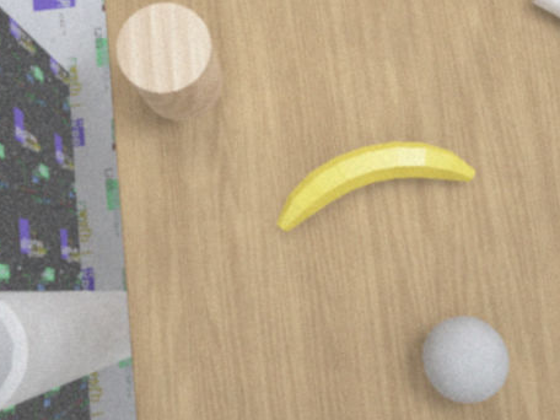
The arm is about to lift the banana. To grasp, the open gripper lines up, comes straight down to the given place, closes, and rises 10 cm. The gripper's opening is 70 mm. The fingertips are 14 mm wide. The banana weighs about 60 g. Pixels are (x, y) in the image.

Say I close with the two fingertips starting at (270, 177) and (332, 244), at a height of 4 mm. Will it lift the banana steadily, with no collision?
Yes
